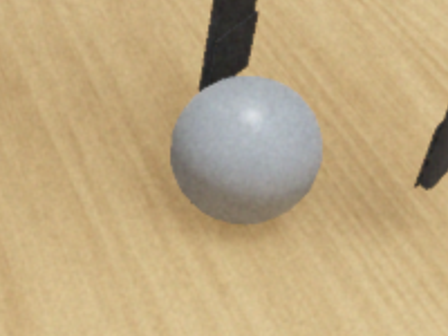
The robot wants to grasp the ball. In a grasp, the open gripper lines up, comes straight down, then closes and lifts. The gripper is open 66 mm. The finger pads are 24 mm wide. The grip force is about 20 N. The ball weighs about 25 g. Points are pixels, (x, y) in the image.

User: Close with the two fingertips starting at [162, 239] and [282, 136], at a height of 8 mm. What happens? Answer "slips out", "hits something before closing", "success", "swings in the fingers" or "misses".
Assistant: success
